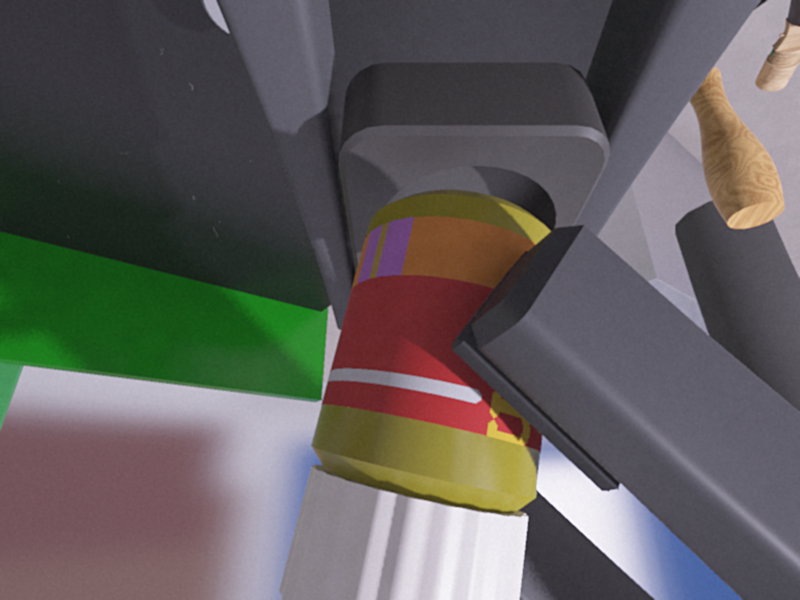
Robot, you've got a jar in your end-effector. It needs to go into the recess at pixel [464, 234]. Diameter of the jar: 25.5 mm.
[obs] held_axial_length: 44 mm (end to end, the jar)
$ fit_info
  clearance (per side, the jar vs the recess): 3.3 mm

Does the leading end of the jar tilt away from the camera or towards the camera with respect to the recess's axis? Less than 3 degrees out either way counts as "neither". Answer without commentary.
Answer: towards

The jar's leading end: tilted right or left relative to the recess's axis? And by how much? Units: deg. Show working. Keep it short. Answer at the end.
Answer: Leading end at (463, 236)
30 mm back along its center line: (420, 466)
If it were straight, that would be at (484, 468)
The difference has a component of 66.9 px left
At about 9.28 px/mm, that's 66.9 / 9.28 = 7.2 mm
Its back end leans asin(7.2 / 30) = 14° that way, so its leading end points right
=> 14 degrees right

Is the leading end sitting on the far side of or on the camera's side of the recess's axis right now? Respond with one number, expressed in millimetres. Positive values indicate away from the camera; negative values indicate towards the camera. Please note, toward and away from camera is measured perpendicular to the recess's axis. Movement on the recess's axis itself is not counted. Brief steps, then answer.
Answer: Leading end at (463, 236), recess at (464, 234)
Gap along the axis ≈ 13.1 mm
Pushed straight in, it lands at (456, 168)
Its miss has a component of 65.5 px towards the camera
Scale that way ≈ 4.15 px/mm
Offset = 65.5 / 4.15 = 15.8 mm
=> -15.8
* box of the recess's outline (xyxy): [376, 166, 555, 282]
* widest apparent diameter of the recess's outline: 181 px
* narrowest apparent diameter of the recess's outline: 114 px
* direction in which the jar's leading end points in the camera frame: [0.21, -0.93, 0.31]
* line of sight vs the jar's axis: 62 degrees
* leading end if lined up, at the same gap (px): (470, 295)
